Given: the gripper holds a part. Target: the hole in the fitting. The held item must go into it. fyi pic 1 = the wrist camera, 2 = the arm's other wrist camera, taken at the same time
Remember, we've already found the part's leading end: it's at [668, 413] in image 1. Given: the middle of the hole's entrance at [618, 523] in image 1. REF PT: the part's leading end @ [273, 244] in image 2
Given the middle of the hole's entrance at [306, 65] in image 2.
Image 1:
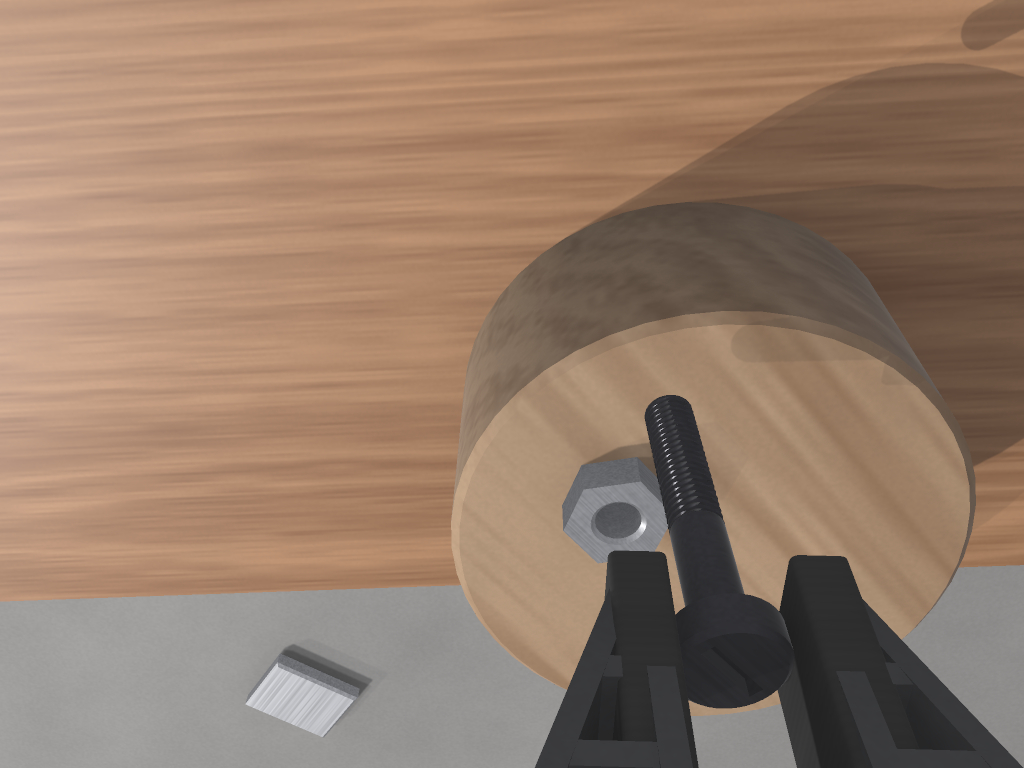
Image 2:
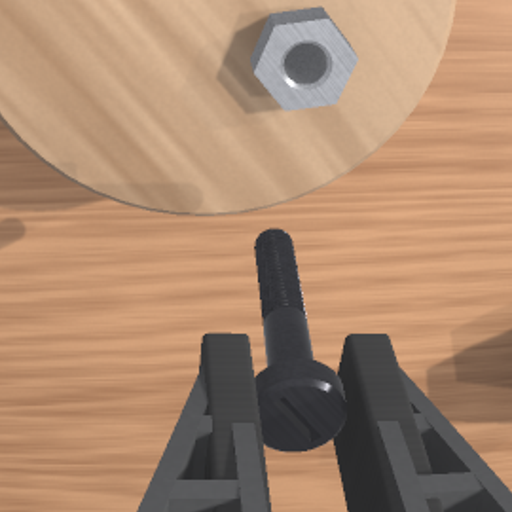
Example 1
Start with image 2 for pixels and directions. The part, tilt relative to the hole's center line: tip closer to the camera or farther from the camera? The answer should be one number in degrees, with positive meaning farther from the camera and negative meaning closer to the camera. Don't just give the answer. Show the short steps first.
Tip at [273, 244]
30 mm back along its center line: [291, 369]
If it were straight, that would be at [298, 378]
The difference has a component of 9.9 px closer to the camera
At about 6.02 px/mm, that's 9.9 / 6.02 = 1.6 mm
Its back end leans asin(1.6 / 30) = 3° that way, so its tip points farther from the camera
So: 3

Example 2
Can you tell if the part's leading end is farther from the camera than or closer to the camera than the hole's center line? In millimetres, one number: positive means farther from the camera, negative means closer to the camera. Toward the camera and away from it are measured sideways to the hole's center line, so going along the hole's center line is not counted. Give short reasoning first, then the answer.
Image 2: tip at [273, 244], hole at [306, 65]
Image 1: tip at [668, 413], hole at [618, 523]
Let g be the gap along the axis, d the offset away from image 2's camera, and s the offset to the right in image 2
s ≈ -12.1 mm
In image 2 it looks 22.8 mm out along the axis: 0.39 g + 0.91 d + 0.11 s = 22.8
In image 1 it looks -12.5 mm out along the axis: 0.64 g - 0.75 d + 0.15 s = -12.5
Solving: g = 9.6 mm, d = 22.4 mm
So: 22.4
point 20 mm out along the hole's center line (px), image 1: [630, 626]
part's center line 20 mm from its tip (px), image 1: [696, 526]
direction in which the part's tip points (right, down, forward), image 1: [-0.02, -0.57, 0.82]
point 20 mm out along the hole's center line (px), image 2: [330, 123]
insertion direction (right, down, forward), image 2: [0.04, -0.50, 0.87]
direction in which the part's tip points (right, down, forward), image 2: [0.08, -0.46, 0.89]
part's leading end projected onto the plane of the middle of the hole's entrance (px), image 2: [267, 211]
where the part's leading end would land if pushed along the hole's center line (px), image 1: [659, 372]

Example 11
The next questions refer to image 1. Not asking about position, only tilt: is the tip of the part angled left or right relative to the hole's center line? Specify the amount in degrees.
2° left
